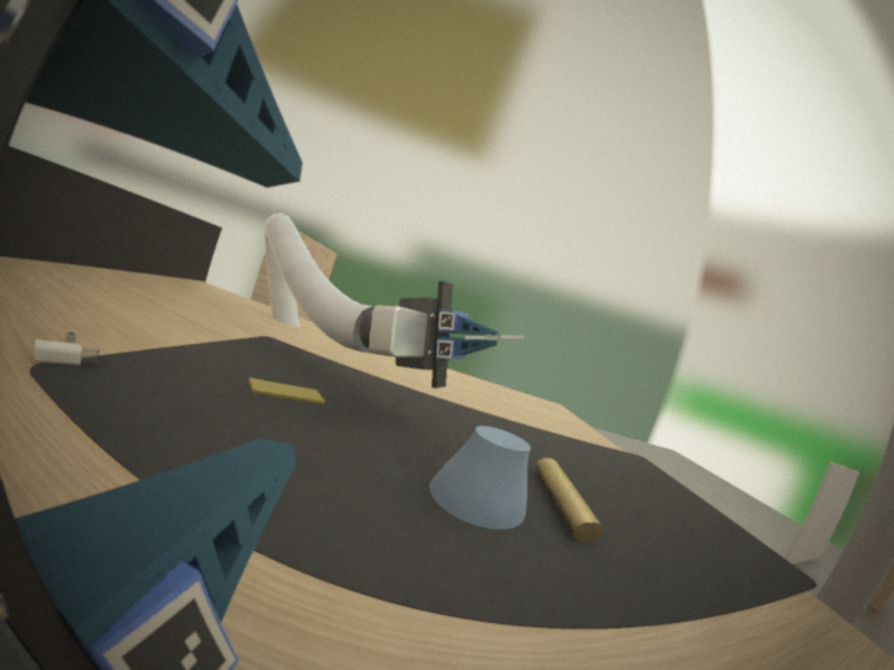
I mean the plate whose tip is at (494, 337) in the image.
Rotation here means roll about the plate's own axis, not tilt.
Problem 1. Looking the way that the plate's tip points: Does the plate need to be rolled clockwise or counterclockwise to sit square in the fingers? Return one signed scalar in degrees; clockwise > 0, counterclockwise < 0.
-4

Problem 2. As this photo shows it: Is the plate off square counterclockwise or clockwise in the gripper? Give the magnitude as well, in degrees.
Counterclockwise, 4°

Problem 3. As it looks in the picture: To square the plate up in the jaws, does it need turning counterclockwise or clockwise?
Clockwise
